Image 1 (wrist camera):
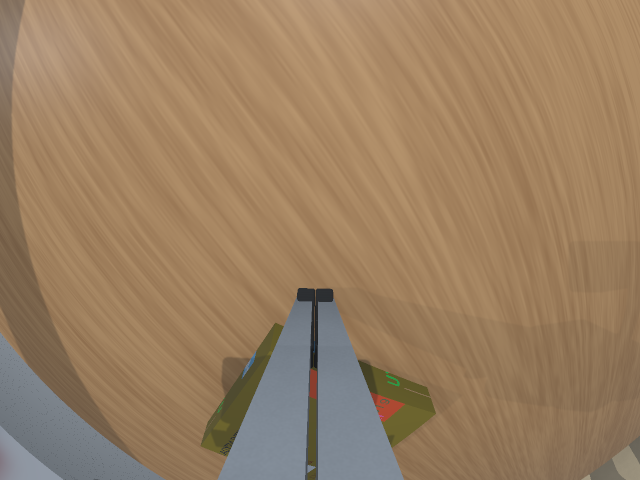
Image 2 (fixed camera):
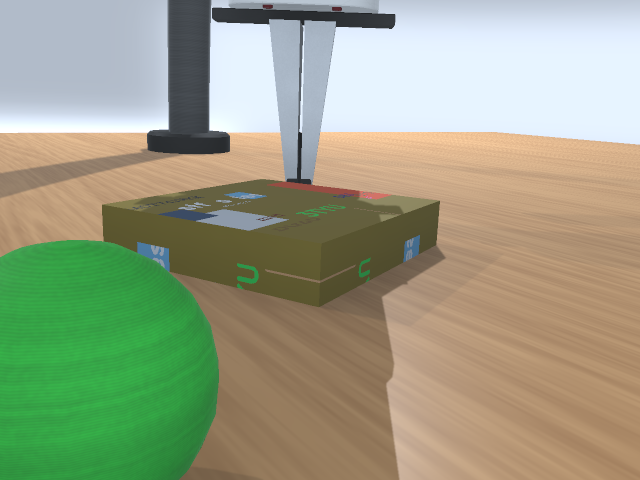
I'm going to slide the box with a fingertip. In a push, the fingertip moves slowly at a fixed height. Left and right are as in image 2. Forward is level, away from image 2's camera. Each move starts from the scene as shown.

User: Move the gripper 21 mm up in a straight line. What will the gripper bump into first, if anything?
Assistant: Nothing

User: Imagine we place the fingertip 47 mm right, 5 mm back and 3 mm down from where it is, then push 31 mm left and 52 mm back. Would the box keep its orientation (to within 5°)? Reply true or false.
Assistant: true

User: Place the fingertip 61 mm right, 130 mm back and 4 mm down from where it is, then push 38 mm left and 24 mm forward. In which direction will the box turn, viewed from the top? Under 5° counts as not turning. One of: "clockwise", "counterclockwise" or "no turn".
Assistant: no turn

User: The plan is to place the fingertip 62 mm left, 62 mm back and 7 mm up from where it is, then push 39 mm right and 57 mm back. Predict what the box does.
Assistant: It slides, and turns counterclockwise by about 40° (seen from above).

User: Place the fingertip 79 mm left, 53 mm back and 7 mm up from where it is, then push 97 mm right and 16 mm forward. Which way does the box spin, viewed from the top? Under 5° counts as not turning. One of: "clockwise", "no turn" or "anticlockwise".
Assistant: clockwise

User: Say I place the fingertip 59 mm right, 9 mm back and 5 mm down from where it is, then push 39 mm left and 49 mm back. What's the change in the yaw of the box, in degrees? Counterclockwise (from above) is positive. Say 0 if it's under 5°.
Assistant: 0
